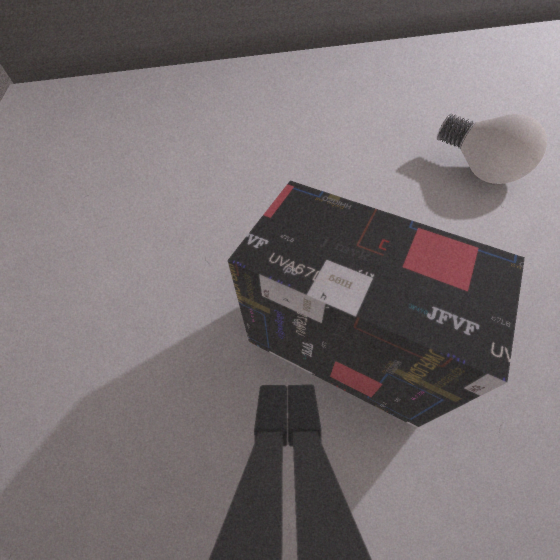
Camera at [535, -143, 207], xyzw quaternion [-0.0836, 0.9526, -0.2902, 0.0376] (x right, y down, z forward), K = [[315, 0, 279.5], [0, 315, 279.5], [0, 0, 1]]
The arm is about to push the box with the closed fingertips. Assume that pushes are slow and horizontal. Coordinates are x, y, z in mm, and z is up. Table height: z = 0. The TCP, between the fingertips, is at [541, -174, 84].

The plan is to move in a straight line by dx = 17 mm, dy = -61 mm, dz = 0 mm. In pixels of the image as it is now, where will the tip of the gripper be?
[274, 261]

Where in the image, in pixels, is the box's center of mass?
[356, 309]

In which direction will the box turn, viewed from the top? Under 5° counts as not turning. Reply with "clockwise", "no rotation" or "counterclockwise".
clockwise

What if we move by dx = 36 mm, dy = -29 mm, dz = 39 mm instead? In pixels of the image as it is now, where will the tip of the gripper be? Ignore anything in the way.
[196, 256]

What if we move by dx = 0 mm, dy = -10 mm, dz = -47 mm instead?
[290, 397]

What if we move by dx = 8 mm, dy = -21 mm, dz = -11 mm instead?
[278, 347]

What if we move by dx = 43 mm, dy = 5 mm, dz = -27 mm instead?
[192, 402]
